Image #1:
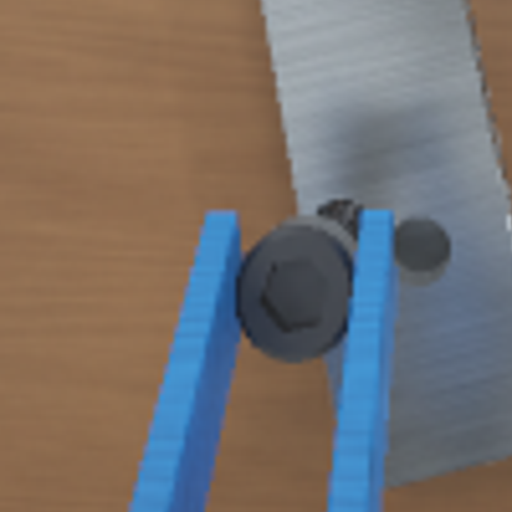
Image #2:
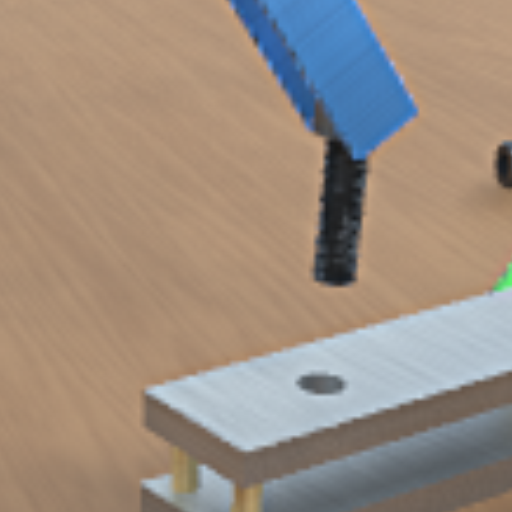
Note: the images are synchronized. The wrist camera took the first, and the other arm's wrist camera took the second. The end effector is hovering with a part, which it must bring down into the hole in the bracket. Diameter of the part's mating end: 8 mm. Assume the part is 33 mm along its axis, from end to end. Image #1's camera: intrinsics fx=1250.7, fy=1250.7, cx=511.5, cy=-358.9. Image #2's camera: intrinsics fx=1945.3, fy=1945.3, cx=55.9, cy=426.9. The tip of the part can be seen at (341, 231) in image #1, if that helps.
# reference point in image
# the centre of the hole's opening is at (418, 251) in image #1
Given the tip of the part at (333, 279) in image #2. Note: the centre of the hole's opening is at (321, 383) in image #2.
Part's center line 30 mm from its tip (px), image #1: (300, 288)
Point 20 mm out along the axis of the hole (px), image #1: (409, 293)
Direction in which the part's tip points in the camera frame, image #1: [0.01, 0.27, 0.96]
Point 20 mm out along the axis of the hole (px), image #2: (329, 276)
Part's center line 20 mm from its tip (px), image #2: (345, 168)
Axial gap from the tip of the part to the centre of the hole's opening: 15.4 mm
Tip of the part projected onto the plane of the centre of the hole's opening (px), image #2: (327, 359)
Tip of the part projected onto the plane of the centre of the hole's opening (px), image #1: (354, 204)
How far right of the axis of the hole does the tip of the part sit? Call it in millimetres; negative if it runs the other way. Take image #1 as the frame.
-8.7
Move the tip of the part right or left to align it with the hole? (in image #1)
Right
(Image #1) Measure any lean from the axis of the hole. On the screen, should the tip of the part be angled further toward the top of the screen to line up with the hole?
Yes
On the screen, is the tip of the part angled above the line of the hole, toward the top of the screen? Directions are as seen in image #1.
No
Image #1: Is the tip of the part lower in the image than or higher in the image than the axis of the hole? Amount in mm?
Higher, 5.9 mm
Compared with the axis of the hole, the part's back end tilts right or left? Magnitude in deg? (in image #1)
Left, 2°
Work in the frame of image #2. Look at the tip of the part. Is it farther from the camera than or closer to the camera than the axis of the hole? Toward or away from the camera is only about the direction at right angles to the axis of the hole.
Farther
